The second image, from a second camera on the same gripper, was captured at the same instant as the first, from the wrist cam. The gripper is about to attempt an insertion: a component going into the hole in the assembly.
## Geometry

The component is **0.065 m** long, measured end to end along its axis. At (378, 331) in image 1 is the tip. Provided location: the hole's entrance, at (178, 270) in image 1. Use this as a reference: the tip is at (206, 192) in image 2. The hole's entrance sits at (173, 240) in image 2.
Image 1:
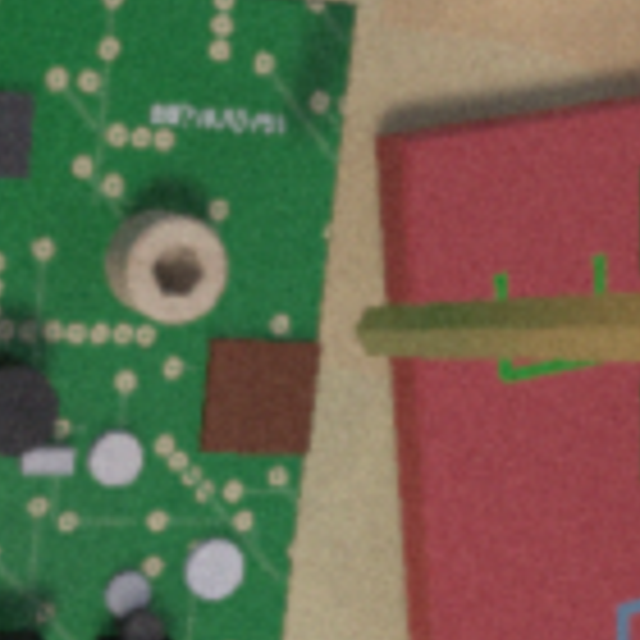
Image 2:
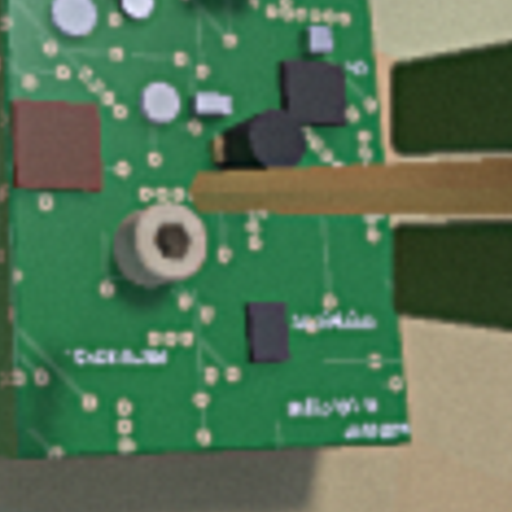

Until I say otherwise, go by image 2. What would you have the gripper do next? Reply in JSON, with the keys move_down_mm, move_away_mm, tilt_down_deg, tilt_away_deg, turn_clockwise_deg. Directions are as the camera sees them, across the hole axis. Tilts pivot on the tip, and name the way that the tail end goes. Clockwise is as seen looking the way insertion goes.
{"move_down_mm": 3.6, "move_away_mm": 6.9, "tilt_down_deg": -10, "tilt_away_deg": 3, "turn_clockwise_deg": 3}
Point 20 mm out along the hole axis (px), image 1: (280, 308)
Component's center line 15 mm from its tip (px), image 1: (498, 329)
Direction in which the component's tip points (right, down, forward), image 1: [-0.28, -0.01, 0.96]
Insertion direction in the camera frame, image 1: [-0.27, -0.20, 0.94]
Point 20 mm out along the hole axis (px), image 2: (273, 209)
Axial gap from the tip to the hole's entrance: 20.7 mm
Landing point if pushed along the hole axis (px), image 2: (111, 227)
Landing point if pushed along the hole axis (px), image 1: (260, 289)
